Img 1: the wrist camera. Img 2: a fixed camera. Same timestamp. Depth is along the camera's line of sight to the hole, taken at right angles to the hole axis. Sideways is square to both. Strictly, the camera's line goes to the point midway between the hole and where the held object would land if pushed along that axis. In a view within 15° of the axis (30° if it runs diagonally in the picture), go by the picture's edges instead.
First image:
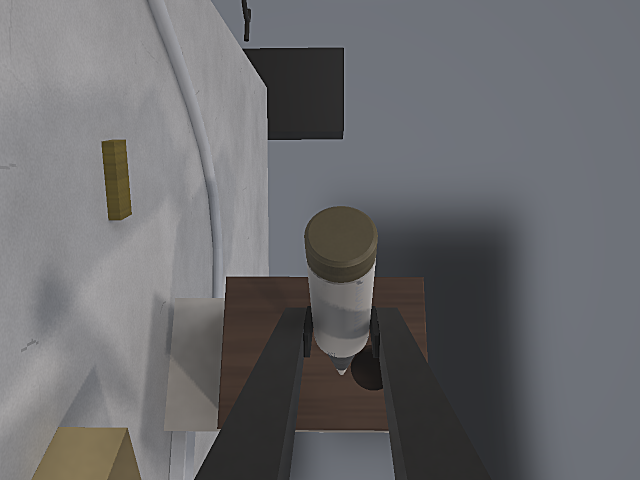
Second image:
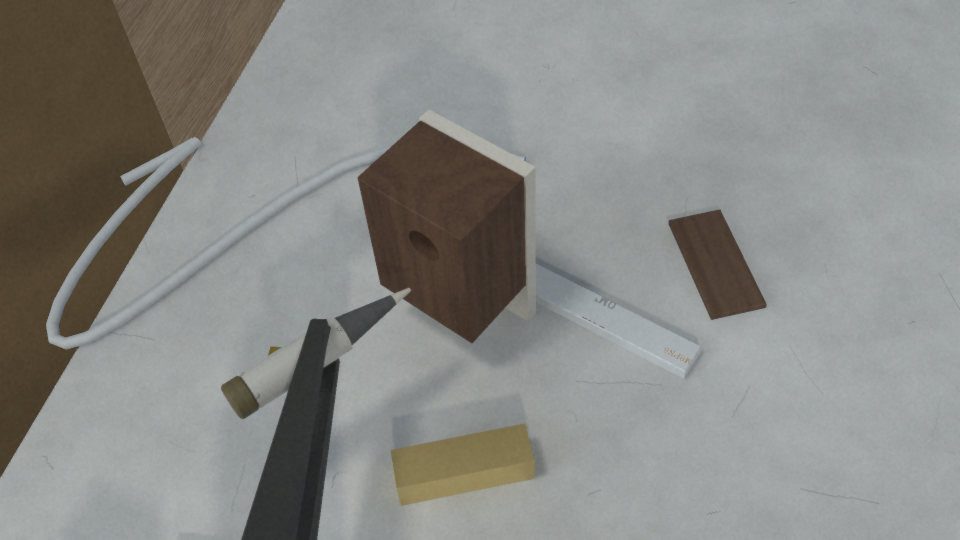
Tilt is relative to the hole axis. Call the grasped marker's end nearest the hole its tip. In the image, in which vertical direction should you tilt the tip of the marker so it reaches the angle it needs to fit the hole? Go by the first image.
Up
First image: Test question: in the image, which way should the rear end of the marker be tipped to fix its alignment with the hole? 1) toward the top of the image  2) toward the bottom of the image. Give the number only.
2
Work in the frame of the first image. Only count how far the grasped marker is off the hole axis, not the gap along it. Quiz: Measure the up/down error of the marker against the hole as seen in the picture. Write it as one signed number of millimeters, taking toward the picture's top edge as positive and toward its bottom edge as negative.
-3 mm
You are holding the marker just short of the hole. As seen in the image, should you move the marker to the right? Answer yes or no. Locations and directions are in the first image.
Yes
